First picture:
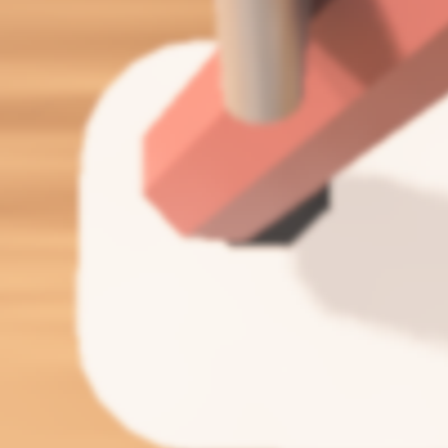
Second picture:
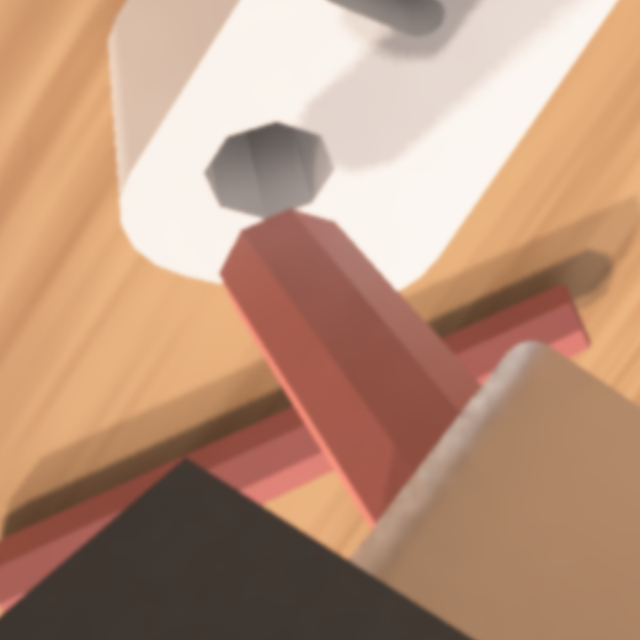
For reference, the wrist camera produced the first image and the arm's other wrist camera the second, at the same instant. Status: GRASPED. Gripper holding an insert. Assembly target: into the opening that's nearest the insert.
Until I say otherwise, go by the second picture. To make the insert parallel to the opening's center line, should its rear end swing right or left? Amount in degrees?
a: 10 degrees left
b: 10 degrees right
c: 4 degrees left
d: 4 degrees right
a

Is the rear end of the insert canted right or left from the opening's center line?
right

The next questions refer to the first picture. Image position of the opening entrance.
(261, 179)

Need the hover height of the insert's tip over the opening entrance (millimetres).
13 mm

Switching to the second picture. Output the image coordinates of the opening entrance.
(270, 171)

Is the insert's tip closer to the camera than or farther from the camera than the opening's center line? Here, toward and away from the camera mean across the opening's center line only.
farther

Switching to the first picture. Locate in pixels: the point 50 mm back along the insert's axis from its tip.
(356, 39)

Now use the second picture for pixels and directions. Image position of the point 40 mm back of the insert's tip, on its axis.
(416, 438)

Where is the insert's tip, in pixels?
(285, 263)

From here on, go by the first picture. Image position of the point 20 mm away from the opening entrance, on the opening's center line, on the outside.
(240, 138)

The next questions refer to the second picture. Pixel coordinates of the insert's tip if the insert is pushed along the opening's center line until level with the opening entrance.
(269, 195)

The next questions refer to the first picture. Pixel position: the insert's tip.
(212, 170)

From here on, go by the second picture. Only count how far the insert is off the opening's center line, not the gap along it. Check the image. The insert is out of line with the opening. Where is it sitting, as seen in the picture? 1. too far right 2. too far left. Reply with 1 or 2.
2

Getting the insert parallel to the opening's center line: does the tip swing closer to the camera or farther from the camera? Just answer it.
closer

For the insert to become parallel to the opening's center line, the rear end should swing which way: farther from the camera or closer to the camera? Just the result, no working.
farther

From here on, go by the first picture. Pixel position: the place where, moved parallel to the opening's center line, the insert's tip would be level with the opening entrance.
(227, 195)

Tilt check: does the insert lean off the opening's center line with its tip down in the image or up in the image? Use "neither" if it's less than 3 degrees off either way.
neither
